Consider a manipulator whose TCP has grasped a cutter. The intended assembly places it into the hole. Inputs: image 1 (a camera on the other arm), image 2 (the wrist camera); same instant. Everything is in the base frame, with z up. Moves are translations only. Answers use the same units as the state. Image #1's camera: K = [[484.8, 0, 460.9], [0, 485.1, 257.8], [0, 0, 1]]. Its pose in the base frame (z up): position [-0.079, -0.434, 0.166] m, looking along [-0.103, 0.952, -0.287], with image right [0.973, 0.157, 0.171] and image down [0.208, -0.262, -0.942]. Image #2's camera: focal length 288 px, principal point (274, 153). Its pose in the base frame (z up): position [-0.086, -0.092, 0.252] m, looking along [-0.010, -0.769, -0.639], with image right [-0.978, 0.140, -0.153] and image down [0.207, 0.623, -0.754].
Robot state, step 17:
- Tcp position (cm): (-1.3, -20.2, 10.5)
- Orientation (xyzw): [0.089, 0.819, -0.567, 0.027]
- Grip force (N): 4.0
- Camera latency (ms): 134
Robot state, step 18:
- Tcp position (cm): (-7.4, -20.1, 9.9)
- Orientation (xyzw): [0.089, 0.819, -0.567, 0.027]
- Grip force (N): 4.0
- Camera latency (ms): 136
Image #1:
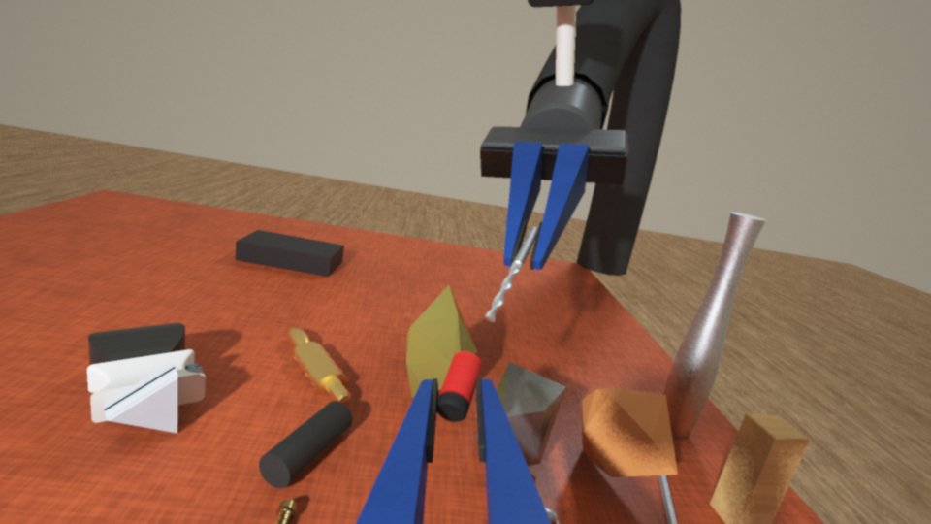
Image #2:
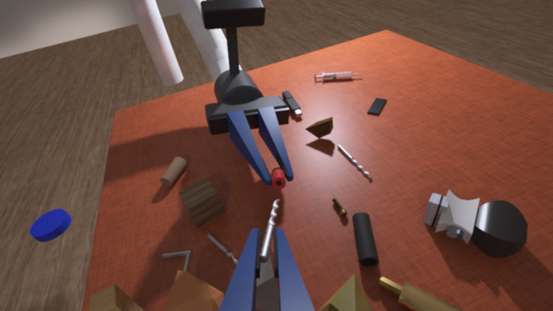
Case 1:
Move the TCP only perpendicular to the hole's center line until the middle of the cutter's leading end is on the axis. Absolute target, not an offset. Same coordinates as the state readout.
(-7.7, -20.1, 10.0)

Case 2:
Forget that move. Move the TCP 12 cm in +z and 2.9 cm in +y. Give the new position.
(-7.4, -17.2, 21.9)
